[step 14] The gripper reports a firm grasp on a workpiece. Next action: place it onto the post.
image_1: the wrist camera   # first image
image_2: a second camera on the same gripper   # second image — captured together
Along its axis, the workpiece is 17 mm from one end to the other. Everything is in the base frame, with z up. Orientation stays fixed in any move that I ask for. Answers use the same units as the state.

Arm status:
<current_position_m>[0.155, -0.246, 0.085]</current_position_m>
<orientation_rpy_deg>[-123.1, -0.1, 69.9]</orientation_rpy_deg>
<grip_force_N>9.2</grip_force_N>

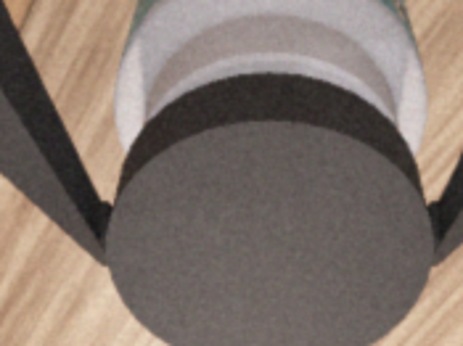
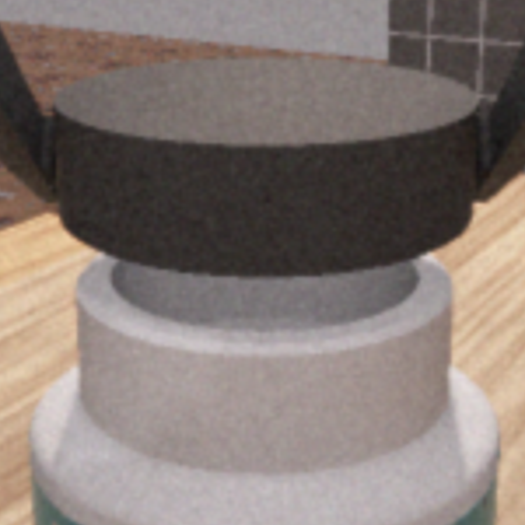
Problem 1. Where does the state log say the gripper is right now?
[0.155, -0.246, 0.085]
